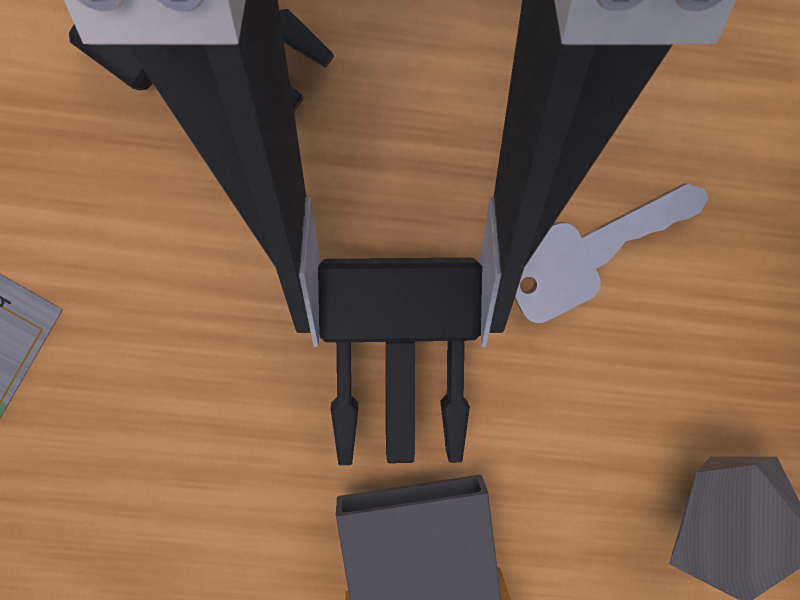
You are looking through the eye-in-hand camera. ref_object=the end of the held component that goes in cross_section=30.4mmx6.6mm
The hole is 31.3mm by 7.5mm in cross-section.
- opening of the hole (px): (410, 494)
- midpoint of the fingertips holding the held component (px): (399, 310)
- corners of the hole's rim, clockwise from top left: (342, 497), (476, 477), (482, 491), (341, 513)
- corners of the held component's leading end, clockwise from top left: (338, 453), (458, 450), (462, 462), (338, 465)
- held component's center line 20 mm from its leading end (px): (400, 371)
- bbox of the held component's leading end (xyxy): [338, 450, 462, 465]
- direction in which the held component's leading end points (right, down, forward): [0.00, 0.98, 0.19]
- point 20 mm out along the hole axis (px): (398, 411)
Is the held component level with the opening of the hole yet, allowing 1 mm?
no
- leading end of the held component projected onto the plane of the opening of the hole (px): (405, 494)
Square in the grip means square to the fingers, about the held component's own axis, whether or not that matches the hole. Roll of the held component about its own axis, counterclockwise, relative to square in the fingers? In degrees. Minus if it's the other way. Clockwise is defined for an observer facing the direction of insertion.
3
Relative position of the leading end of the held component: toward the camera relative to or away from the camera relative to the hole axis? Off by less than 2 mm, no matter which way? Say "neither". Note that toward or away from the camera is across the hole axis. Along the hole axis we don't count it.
neither
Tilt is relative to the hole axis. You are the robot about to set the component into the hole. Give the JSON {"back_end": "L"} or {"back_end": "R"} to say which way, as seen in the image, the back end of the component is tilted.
{"back_end": "R"}
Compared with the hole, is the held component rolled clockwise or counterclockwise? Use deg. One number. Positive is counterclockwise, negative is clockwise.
0
